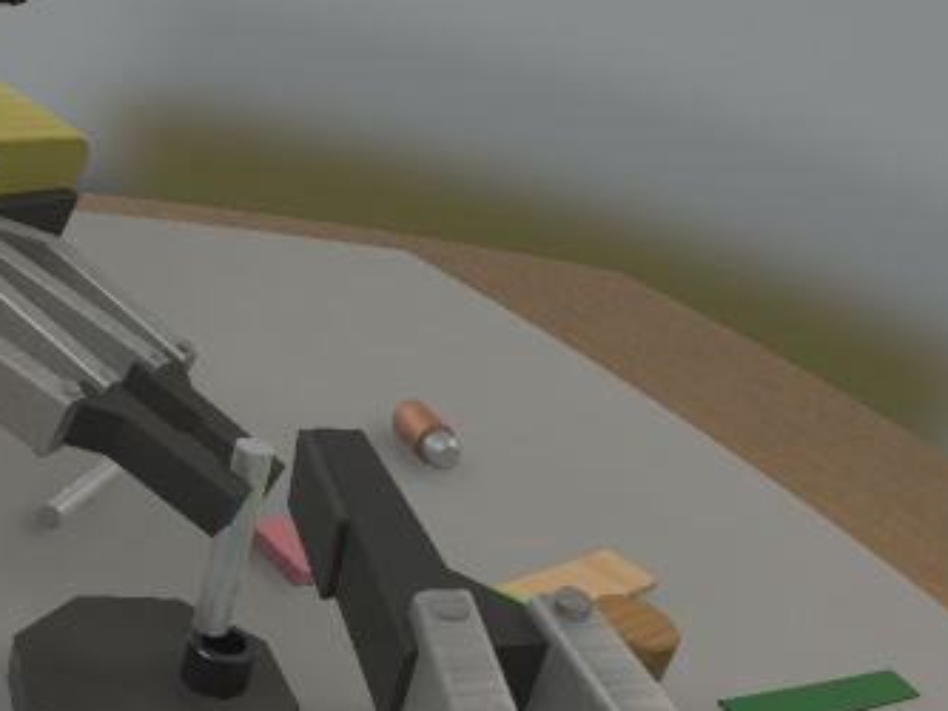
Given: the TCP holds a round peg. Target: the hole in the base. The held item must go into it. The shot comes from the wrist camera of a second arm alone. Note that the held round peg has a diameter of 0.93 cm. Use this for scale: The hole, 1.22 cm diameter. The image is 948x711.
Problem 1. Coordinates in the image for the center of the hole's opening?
[224, 641]

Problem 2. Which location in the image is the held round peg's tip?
[210, 626]

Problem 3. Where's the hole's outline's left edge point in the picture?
[201, 635]

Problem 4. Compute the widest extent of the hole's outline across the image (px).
47 px

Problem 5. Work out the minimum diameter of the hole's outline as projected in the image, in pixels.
25 px

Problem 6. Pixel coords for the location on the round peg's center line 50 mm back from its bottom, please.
[254, 448]

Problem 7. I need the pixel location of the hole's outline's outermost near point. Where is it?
[220, 653]

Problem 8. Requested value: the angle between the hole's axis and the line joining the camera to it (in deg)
58°

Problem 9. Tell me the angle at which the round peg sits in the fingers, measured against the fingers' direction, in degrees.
72°

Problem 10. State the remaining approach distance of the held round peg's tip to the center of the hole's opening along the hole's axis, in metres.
0.0040 m

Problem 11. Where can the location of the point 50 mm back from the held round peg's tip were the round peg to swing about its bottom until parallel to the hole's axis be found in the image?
[254, 448]

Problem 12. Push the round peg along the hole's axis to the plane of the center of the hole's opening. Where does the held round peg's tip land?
[206, 638]

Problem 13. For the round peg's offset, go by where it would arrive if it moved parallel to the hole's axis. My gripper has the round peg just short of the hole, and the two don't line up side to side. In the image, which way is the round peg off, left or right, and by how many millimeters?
Left, 4.5 mm

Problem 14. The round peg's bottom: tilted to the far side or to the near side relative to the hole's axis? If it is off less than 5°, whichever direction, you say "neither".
neither

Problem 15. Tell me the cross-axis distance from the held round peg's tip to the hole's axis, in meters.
0.0046 m
